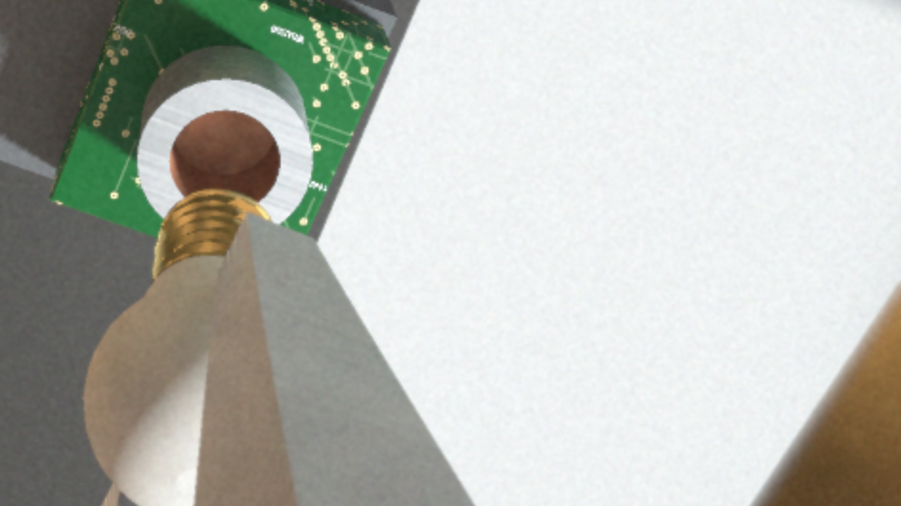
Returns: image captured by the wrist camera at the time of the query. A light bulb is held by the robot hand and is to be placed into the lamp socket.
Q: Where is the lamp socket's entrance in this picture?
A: (225, 162)

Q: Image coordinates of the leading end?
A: (218, 236)

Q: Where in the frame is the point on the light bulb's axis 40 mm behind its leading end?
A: (195, 479)

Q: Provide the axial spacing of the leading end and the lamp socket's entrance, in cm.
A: 3.59 cm

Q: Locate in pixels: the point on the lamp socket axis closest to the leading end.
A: (228, 279)

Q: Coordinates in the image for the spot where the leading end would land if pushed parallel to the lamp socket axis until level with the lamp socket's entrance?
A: (216, 125)

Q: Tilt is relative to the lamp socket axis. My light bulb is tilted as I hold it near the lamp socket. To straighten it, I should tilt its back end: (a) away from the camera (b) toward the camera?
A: b

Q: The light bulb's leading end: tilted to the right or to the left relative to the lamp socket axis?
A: right

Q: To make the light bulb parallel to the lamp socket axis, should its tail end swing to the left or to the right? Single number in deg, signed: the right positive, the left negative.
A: +4

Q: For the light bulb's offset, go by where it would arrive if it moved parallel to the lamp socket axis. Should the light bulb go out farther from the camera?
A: Yes

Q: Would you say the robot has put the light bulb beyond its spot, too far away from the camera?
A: No
